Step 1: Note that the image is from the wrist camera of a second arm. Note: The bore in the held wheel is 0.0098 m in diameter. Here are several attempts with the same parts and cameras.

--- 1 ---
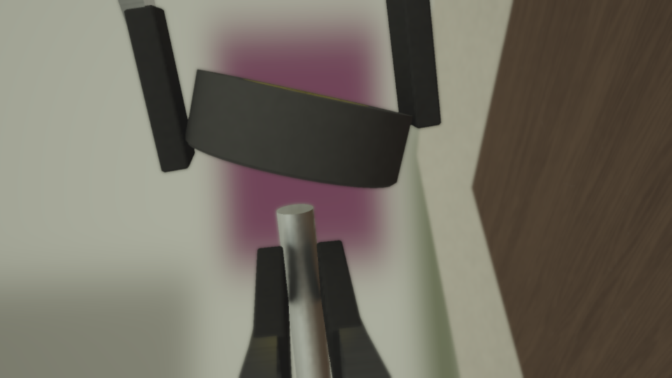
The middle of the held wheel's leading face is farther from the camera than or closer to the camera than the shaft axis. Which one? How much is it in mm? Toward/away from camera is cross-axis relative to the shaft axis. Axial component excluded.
farther, 2 mm
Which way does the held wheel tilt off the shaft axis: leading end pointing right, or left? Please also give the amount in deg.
left, 18°
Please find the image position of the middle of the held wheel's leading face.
(292, 160)
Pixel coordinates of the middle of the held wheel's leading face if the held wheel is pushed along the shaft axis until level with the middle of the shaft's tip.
(297, 207)
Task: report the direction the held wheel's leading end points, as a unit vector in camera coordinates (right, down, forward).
[-0.21, 0.96, 0.17]

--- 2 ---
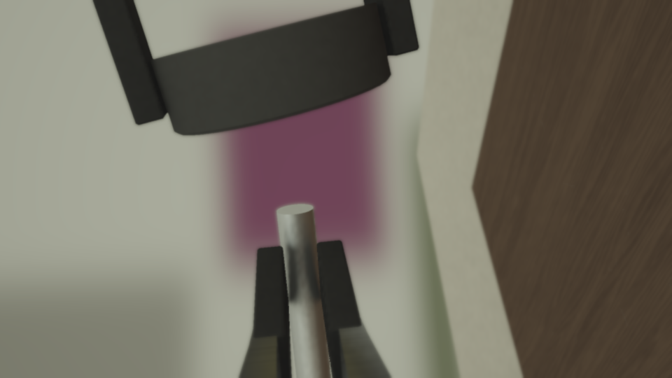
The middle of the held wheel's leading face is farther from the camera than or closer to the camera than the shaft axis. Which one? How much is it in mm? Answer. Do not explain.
0 mm
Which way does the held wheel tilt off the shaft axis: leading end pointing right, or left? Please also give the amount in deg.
right, 9°
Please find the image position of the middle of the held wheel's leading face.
(283, 103)
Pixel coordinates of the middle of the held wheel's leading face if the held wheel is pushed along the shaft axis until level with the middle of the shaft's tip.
(295, 209)
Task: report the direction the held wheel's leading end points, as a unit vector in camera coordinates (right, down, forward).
[0.24, 0.93, 0.28]

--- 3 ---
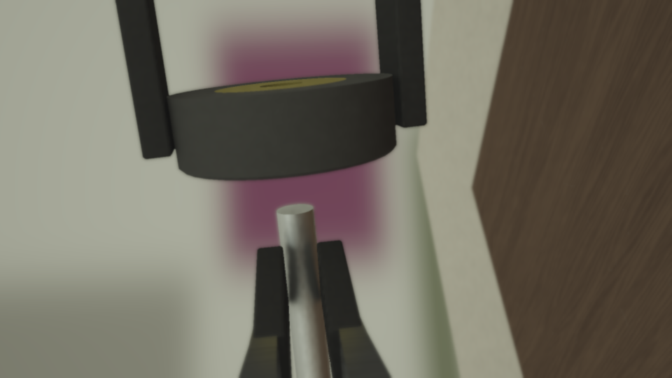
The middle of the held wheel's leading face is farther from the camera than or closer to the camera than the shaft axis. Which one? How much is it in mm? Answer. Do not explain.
0 mm
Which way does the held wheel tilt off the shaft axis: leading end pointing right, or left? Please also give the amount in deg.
0°
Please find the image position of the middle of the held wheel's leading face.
(288, 155)
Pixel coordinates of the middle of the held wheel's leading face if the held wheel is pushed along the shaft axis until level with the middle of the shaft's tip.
(294, 209)
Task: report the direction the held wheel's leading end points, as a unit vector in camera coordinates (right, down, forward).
[0.09, 0.97, 0.24]

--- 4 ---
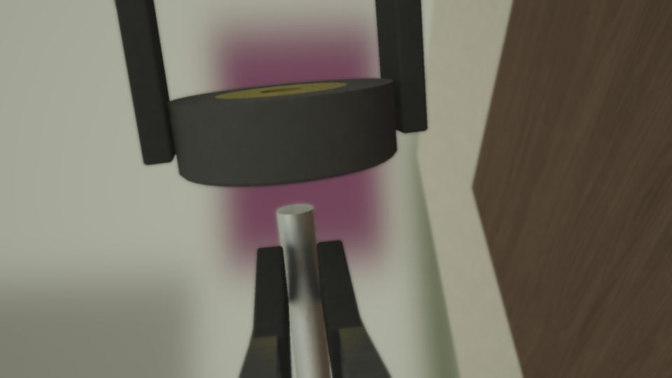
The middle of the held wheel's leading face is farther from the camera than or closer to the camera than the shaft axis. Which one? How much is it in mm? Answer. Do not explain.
0 mm
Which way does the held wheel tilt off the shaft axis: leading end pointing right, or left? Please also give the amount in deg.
0°
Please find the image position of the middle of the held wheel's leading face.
(289, 160)
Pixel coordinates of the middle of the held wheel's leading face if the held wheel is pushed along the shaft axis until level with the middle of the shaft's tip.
(295, 209)
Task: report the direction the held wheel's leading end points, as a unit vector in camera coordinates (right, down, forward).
[0.09, 0.97, 0.24]

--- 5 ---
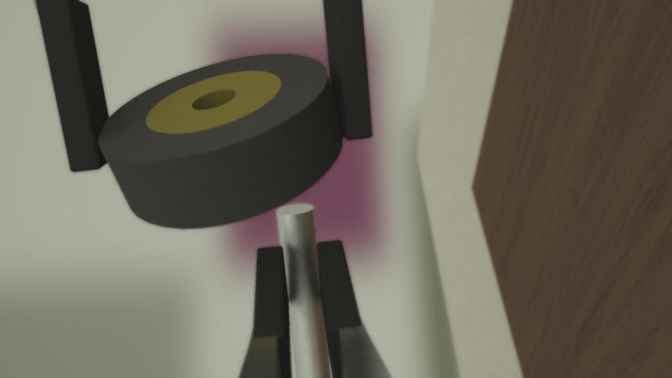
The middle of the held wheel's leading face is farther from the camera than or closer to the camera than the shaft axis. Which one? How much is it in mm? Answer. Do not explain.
closer, 1 mm
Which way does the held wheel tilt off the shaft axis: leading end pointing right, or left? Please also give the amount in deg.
right, 10°
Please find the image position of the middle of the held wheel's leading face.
(236, 163)
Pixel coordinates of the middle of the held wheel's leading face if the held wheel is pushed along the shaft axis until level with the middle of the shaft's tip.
(243, 216)
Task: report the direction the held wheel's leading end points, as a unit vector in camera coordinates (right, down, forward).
[0.21, 0.82, 0.52]

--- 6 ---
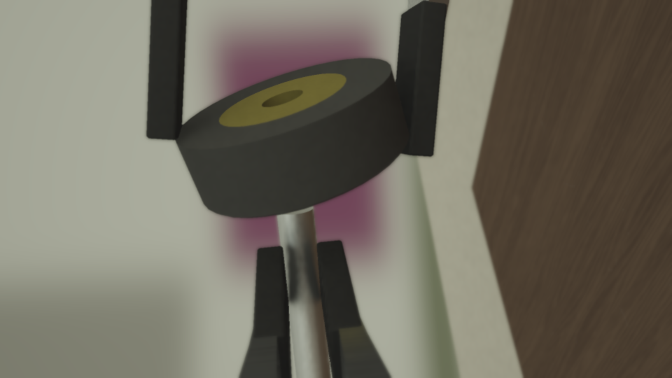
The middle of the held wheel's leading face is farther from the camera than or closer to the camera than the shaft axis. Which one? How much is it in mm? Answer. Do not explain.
0 mm
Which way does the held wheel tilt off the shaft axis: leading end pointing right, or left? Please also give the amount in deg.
right, 13°
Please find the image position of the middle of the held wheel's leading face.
(305, 162)
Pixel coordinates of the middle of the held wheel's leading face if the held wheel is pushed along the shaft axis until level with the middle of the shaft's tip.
(309, 207)
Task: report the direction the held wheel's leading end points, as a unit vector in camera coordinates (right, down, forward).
[0.29, 0.87, 0.41]

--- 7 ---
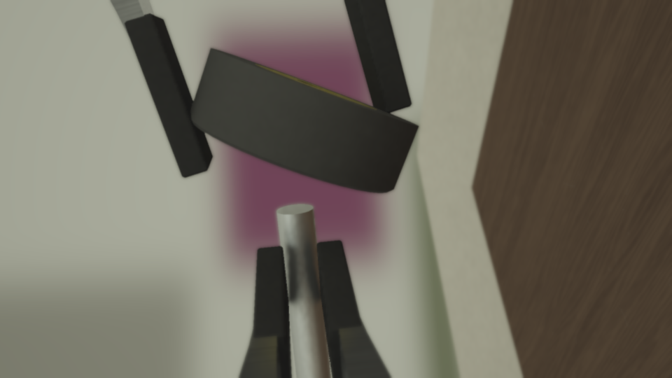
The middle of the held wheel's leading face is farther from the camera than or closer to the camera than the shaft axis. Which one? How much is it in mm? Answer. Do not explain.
farther, 1 mm
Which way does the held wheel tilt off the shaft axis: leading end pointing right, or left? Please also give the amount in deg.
left, 26°
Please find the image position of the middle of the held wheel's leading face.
(293, 152)
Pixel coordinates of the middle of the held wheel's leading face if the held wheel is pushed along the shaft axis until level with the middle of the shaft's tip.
(299, 207)
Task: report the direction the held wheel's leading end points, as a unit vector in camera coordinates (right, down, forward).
[-0.35, 0.92, 0.18]

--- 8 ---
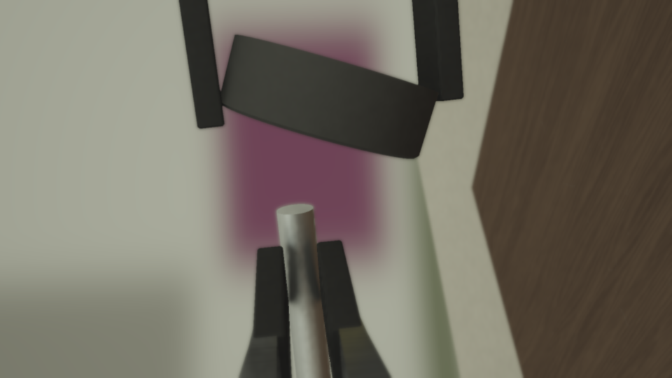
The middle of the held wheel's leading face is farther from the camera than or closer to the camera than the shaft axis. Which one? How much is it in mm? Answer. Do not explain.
farther, 8 mm
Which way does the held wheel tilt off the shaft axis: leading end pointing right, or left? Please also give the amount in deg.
left, 21°
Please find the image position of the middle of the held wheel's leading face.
(319, 130)
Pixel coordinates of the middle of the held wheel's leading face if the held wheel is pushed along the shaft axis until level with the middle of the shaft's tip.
(326, 197)
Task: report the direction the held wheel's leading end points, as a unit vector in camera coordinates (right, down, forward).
[-0.27, 0.95, 0.17]
